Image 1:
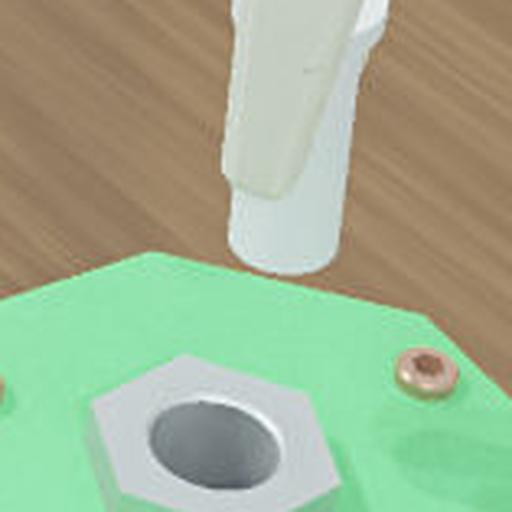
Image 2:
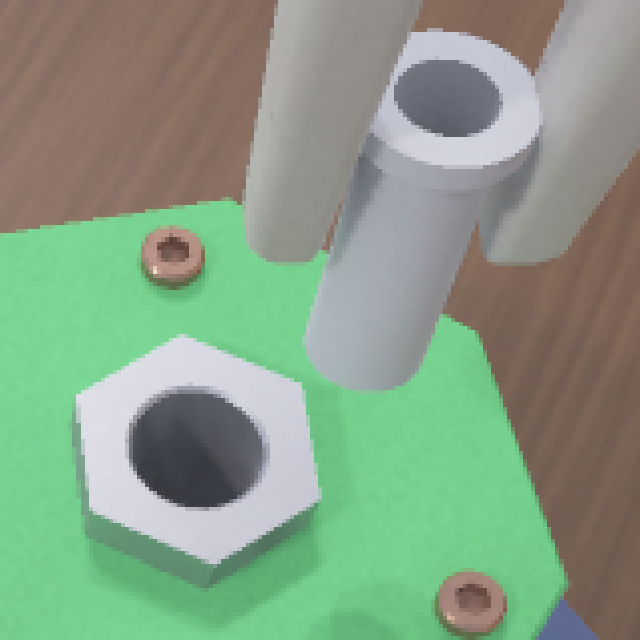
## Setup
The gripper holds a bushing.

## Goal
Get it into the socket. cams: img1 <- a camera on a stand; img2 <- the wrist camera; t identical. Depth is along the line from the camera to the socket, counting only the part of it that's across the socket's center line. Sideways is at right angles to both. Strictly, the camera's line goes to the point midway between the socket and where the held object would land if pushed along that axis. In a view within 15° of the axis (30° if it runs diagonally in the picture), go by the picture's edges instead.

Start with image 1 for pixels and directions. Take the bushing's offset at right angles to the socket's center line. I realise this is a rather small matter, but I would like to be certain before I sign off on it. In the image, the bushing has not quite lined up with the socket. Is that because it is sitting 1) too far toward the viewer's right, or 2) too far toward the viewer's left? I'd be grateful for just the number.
1
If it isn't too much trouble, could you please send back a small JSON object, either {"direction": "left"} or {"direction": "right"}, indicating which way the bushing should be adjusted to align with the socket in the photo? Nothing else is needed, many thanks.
{"direction": "left"}
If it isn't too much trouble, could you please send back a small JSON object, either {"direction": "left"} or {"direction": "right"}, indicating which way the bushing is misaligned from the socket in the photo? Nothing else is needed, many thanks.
{"direction": "right"}
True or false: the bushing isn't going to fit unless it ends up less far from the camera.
True
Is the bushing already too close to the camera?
No
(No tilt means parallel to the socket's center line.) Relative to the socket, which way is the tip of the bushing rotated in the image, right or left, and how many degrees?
Right, 6.0 degrees
